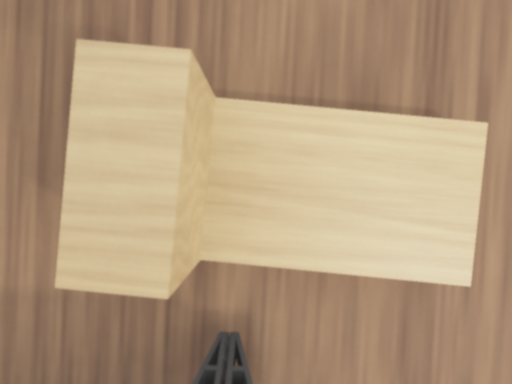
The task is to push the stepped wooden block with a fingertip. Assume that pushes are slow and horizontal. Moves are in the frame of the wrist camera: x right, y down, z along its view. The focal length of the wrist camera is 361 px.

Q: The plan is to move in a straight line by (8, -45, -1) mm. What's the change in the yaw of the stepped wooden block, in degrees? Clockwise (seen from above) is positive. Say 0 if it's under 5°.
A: 0

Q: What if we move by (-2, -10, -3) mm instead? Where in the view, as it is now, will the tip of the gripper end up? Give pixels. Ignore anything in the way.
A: (224, 317)

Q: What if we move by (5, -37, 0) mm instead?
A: (243, 237)
